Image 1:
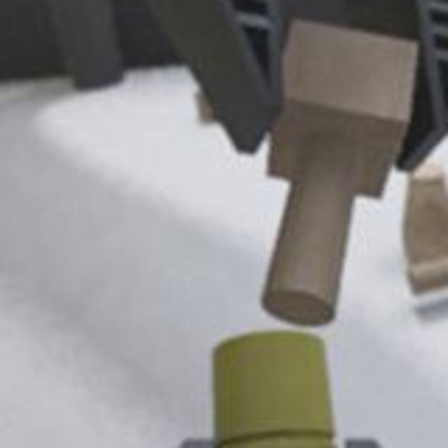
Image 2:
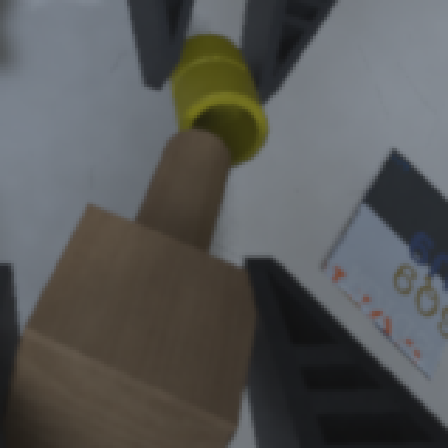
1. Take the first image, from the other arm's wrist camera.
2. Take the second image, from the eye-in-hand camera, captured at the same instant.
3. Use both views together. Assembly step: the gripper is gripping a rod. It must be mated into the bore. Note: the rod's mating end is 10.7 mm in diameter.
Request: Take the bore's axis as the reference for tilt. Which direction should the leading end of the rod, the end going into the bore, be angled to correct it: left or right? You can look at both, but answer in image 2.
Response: left
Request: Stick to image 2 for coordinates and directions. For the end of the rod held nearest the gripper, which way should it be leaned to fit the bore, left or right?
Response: right
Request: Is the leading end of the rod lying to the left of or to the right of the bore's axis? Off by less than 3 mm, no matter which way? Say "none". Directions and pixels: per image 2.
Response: Left
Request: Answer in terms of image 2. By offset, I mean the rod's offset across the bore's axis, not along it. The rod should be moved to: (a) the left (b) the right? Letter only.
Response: b
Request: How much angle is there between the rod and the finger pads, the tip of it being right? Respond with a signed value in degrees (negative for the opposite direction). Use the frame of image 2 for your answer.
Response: 18
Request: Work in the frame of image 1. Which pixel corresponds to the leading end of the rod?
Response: (297, 309)
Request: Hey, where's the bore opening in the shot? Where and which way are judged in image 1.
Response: (268, 346)
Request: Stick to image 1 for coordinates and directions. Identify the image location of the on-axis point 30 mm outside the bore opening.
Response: (253, 151)
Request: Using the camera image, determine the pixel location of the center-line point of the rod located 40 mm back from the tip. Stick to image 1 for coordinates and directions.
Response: (341, 101)
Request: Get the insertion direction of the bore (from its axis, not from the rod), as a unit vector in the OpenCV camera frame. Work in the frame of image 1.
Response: [0.08, 0.85, -0.52]
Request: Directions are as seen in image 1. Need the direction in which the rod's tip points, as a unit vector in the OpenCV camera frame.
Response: [-0.20, 0.77, -0.61]
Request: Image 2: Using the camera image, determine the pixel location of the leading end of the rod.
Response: (197, 158)
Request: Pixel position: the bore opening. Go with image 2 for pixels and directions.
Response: (223, 133)
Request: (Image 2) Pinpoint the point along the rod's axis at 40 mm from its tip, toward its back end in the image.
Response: (122, 383)
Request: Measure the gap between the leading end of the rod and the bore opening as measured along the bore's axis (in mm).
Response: 5.5 mm
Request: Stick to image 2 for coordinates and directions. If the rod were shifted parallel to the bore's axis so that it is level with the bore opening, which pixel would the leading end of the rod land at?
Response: (193, 138)
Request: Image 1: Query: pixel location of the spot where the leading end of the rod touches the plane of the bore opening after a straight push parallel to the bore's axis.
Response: (301, 349)
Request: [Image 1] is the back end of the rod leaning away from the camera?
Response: yes
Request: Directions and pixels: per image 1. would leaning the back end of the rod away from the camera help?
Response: no
